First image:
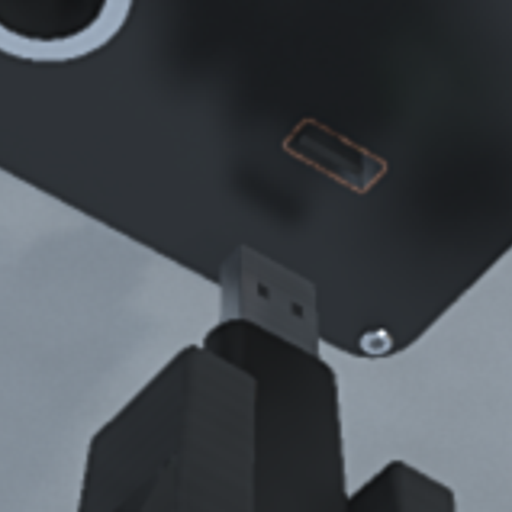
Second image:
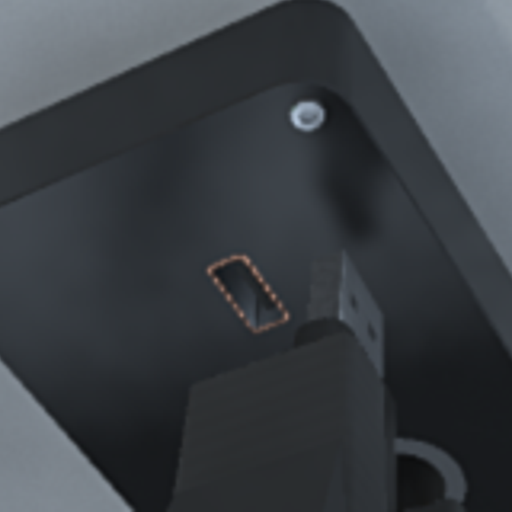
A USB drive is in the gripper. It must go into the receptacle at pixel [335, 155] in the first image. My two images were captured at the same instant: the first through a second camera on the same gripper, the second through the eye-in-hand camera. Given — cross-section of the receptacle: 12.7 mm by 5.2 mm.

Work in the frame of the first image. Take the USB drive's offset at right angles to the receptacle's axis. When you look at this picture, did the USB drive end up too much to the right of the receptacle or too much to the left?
left
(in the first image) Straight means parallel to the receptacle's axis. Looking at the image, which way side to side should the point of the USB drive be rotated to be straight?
Right
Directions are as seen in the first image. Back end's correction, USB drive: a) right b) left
b
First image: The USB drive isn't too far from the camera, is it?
Yes, it is.
